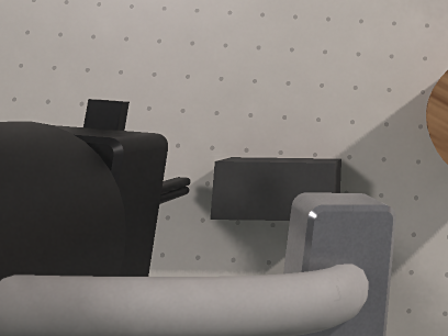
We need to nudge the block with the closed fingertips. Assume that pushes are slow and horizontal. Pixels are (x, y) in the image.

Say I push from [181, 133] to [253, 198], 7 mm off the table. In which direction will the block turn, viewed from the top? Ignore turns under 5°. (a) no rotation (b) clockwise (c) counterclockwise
c
